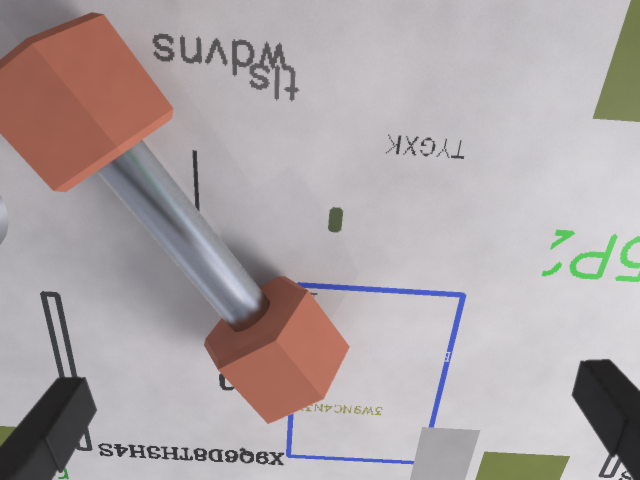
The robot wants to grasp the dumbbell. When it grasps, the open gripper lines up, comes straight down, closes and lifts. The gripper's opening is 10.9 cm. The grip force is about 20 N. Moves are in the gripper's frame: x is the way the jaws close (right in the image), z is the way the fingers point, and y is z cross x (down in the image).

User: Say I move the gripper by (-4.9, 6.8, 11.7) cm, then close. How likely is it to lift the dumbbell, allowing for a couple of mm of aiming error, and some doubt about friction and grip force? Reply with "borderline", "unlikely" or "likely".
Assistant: borderline
